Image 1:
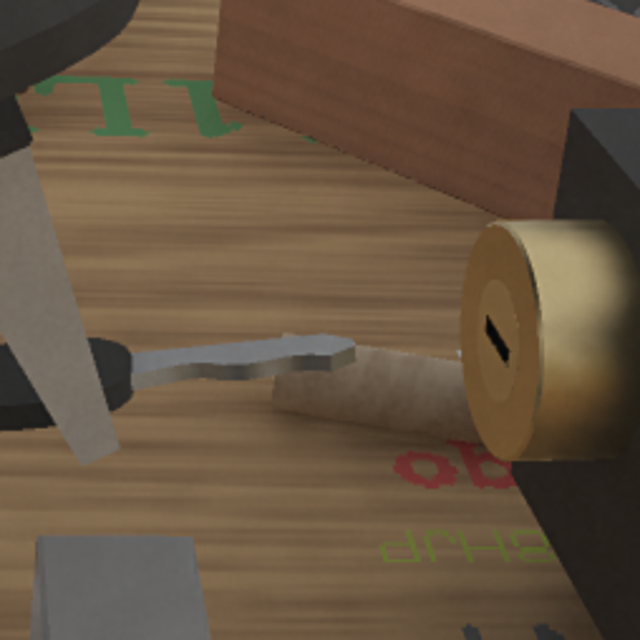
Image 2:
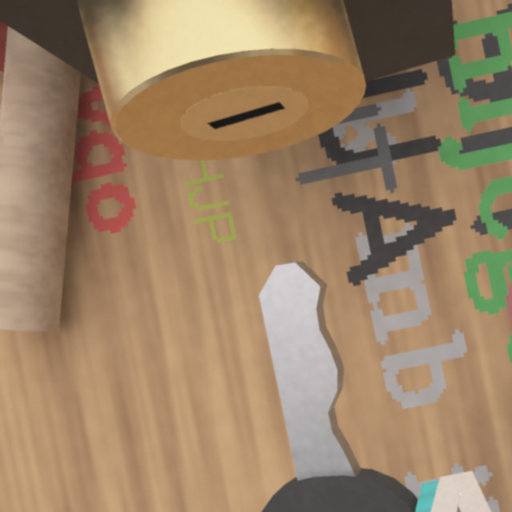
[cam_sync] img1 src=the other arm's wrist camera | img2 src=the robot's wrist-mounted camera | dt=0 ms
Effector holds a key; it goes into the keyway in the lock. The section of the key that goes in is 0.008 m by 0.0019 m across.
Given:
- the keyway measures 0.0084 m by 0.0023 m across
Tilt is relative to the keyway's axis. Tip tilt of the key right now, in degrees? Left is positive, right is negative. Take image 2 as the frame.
-4°
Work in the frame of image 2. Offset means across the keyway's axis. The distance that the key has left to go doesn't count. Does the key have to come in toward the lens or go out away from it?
in
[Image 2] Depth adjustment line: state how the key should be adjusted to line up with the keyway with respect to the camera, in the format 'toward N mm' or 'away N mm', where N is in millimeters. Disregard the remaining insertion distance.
toward 1 mm
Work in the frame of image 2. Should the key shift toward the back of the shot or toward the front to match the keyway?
Toward the front
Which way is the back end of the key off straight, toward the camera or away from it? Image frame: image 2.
Away from the camera, by 11°.
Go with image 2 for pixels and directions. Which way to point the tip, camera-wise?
Away from the camera.
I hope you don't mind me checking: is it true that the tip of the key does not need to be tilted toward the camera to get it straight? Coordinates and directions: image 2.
Yes
